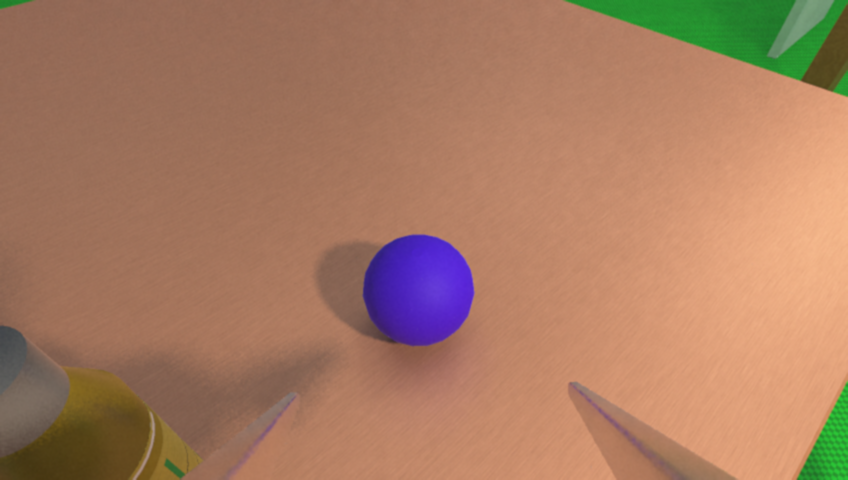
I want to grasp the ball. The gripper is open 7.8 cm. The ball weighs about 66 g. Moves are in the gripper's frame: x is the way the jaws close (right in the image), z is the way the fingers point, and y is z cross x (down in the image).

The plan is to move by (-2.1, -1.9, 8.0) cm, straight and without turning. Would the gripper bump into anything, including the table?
No
